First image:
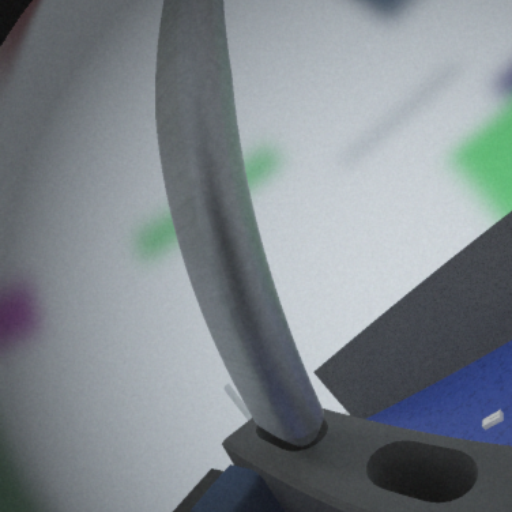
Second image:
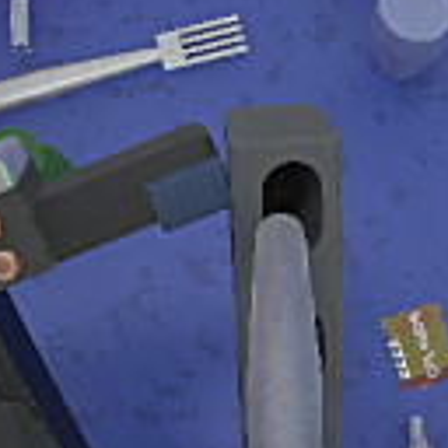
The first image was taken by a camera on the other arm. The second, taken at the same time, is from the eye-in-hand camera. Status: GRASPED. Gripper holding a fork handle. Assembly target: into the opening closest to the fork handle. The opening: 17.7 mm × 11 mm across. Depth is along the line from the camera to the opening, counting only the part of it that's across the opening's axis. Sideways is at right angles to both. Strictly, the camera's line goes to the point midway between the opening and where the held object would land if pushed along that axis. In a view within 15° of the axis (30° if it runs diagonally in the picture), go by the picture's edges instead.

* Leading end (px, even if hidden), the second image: x=280, y=247
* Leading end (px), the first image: x=296, y=432
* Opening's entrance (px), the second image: x=293, y=208
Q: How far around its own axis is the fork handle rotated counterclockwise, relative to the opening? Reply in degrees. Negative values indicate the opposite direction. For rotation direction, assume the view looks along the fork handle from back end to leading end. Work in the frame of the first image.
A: 0
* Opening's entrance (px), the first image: x=290, y=427
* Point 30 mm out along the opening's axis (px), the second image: x=315, y=267
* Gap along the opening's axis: 3 mm
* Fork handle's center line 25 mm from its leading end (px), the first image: x=237, y=302
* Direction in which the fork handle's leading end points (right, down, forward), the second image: [0.11, -0.29, 0.95]
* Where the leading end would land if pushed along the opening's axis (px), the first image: x=302, y=444
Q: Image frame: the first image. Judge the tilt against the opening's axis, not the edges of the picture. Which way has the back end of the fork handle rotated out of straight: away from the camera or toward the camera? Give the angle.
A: Toward the camera, 2°
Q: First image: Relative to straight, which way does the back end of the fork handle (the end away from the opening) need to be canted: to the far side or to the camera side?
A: Far side
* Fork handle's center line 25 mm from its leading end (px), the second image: x=282, y=302
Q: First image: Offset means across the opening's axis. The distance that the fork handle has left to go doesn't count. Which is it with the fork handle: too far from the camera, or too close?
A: Too close to the camera, 7 mm.
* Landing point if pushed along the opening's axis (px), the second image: x=279, y=242
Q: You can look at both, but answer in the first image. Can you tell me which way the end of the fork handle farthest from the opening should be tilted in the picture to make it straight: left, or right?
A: Right
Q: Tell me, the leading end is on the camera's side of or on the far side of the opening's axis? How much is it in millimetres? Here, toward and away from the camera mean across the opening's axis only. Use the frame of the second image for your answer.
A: 5 mm to the far side
